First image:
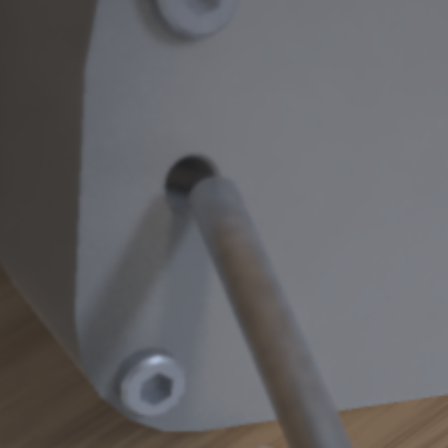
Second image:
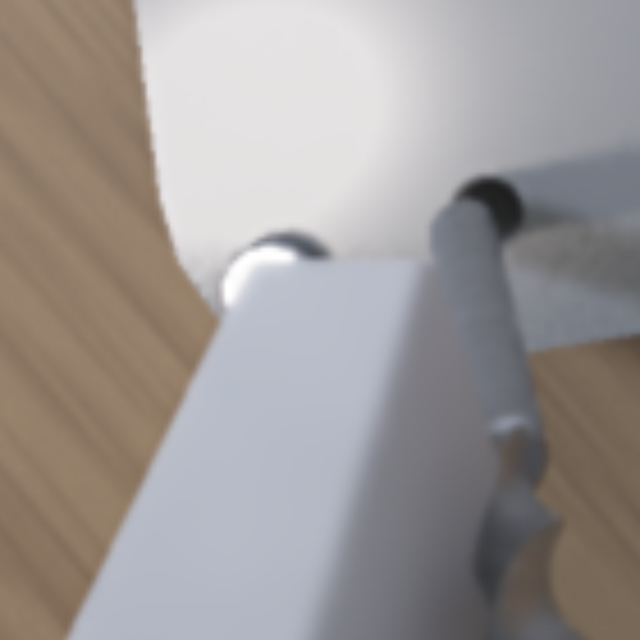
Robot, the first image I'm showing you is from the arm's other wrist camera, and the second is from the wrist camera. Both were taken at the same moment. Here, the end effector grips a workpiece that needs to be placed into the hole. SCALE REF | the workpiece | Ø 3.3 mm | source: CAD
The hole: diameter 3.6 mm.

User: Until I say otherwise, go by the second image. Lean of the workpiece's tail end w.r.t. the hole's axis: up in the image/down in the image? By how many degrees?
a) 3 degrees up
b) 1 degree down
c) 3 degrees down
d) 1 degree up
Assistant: c

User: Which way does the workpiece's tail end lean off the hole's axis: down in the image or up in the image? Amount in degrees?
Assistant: down, 3 degrees

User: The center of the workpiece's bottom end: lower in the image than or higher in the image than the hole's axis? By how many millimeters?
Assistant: 0 mm

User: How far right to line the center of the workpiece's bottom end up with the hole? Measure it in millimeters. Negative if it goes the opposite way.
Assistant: 1

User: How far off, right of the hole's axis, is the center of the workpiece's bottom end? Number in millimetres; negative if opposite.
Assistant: -1

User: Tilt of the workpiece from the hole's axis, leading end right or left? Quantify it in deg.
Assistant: left, 20 degrees

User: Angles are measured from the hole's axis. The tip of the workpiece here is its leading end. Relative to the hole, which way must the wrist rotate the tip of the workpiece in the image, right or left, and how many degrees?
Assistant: Right, 20 degrees
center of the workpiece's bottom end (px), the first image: (212, 194)
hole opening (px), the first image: (192, 186)
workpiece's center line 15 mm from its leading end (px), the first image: (294, 384)
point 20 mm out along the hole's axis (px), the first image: (370, 344)
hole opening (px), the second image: (487, 214)
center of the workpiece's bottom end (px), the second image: (462, 229)
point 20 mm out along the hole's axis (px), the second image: (348, 346)
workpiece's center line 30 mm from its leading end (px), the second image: (511, 501)
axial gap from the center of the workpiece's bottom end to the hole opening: 3 mm
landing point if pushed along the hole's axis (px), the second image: (476, 216)
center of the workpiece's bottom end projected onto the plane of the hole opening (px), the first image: (193, 177)
